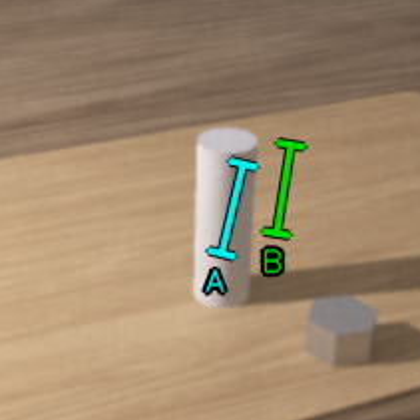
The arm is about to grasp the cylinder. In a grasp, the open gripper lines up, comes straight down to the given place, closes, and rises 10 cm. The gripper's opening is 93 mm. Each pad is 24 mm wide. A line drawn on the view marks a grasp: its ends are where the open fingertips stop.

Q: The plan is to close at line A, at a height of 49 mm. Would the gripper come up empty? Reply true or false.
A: false
